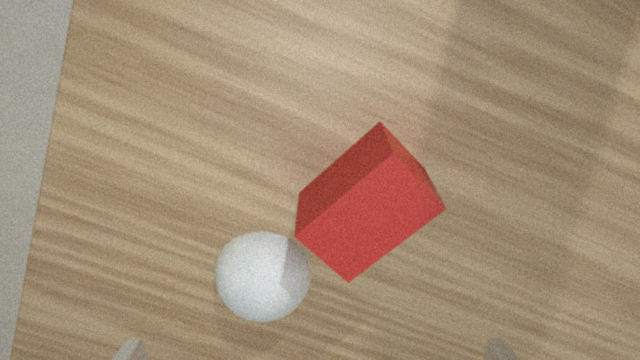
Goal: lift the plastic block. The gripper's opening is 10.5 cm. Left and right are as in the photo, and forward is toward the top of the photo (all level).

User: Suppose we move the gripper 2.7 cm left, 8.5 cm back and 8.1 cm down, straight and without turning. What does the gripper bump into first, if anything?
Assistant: Nothing
